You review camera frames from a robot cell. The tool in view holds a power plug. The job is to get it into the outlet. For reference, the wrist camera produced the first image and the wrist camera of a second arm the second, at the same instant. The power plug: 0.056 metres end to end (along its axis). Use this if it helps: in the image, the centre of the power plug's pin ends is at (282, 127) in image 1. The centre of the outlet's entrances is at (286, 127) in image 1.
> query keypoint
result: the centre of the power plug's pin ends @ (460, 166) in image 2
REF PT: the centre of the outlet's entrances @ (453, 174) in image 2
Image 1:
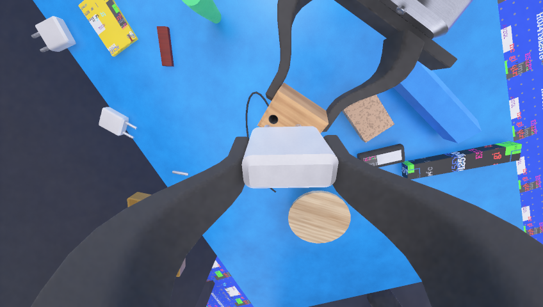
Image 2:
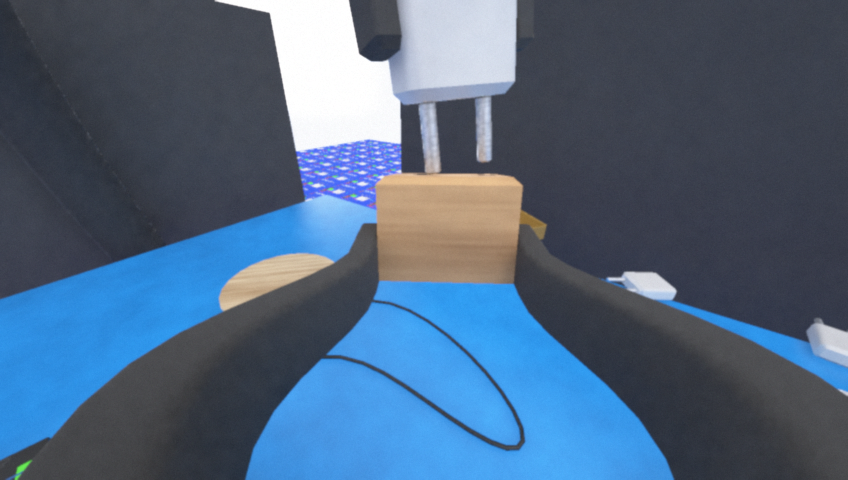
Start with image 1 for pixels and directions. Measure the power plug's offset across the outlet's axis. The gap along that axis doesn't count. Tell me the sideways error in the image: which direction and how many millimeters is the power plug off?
Left, 2.0 mm

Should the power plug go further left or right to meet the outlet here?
right

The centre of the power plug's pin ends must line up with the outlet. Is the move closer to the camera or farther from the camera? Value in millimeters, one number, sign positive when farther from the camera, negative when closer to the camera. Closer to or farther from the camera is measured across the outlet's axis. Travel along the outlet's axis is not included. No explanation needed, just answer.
0.4

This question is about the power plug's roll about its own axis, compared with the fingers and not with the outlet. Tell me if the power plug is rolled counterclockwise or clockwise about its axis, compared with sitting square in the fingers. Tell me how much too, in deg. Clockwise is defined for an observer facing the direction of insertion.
0°

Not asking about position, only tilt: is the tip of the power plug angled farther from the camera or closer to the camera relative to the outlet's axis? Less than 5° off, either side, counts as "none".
farther

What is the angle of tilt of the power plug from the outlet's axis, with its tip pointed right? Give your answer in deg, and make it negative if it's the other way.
-9

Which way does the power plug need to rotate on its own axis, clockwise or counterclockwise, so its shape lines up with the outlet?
clockwise

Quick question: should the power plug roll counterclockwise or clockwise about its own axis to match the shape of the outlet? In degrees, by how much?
32° clockwise
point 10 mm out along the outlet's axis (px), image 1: (283, 134)
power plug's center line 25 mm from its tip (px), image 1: (285, 142)
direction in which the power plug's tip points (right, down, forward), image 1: [0.01, -0.43, 0.90]
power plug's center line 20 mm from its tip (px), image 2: (456, 92)
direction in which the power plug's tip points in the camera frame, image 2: [0.11, 0.90, 0.41]
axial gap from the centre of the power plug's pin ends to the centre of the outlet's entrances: 2.3 mm
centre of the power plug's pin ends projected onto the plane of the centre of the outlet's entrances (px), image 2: (459, 174)
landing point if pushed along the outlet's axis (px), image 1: (283, 126)

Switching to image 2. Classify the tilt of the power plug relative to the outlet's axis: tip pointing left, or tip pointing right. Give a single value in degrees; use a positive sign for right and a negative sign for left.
6
